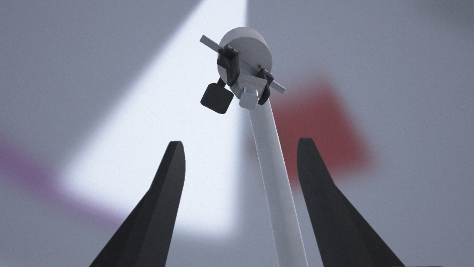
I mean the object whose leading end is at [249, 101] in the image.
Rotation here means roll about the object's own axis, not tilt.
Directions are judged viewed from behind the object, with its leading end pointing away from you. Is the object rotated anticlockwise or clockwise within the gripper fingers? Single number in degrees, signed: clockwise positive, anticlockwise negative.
+19
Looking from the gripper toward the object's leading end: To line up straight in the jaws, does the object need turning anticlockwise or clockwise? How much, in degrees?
anticlockwise, 19 degrees
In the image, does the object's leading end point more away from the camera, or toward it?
toward
